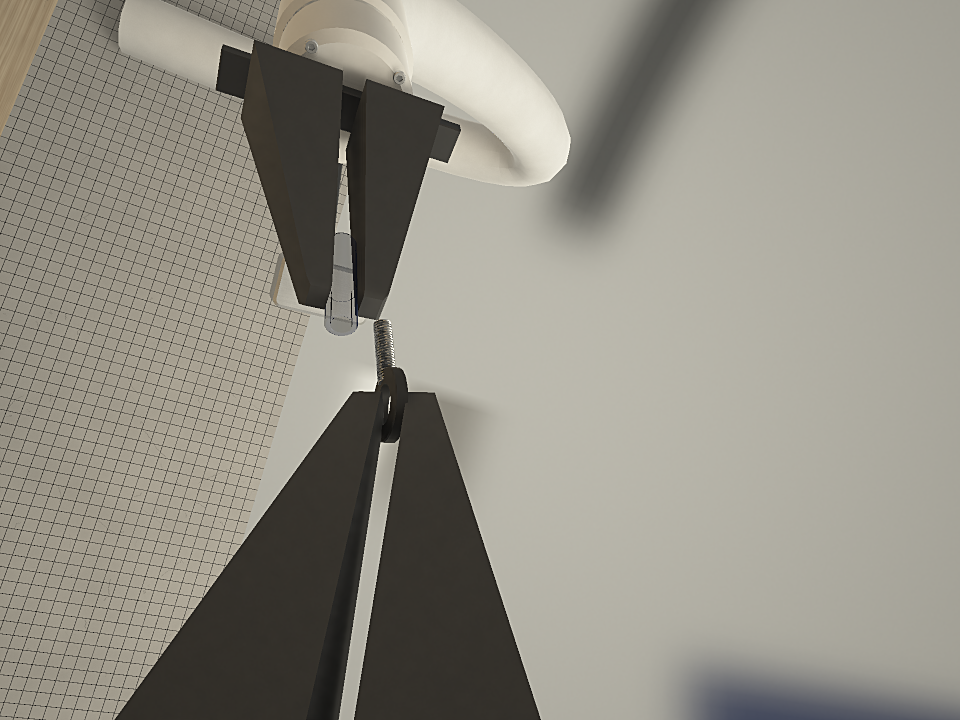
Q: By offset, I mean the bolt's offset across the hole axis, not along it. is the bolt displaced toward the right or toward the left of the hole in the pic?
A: toward the right
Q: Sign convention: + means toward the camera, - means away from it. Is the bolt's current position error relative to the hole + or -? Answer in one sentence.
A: The error is +.
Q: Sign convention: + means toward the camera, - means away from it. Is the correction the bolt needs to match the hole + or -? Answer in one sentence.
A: The correction is -.
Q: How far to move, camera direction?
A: 2.0 mm away from the camera.
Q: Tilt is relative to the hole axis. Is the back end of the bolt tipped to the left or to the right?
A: right
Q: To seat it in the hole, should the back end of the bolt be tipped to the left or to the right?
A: left
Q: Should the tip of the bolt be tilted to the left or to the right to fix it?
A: The tip should be tilted to the right.
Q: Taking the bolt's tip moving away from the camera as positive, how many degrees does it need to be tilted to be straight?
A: 13°
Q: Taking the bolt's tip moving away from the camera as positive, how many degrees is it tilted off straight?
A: -13°
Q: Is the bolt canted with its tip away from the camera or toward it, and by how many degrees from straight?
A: Tip toward the camera, 13°
